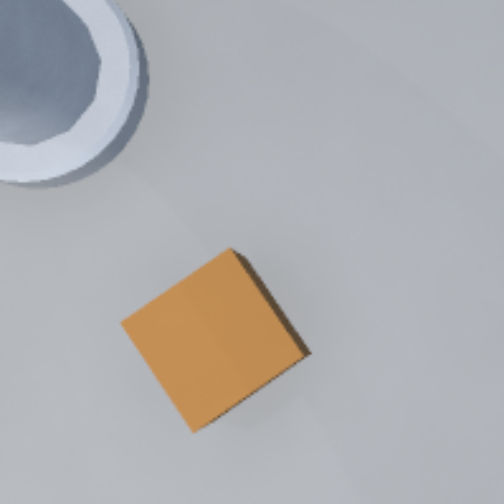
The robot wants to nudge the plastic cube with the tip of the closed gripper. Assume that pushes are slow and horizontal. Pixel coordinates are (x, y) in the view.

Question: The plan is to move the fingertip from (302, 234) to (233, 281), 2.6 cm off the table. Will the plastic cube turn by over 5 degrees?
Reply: Yes.
